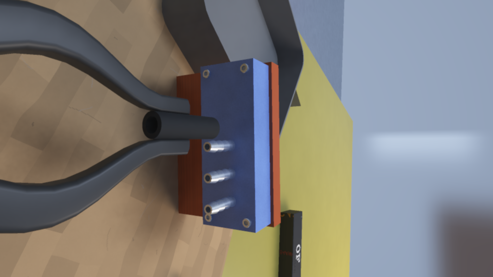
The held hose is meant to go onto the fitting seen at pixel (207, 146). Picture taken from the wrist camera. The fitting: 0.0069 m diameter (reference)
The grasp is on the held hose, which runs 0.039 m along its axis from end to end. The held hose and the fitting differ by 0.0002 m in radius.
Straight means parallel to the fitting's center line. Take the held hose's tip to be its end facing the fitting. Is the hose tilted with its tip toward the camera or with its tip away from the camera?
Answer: It's tilted 2° with its tip toward the camera.
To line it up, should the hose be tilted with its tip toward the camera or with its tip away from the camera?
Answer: Tilt it 2° with its tip away from the camera.
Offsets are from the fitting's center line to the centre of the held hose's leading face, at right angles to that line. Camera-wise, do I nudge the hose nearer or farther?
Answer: farther
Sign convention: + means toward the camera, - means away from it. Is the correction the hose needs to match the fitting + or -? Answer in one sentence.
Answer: The correction is -.
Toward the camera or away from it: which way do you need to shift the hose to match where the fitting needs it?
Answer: Away
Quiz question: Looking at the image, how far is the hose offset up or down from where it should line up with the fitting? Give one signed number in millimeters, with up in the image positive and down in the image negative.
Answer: +9.9 mm
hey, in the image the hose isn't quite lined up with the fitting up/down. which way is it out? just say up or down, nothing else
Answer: up
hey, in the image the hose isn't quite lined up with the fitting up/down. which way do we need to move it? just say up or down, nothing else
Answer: down
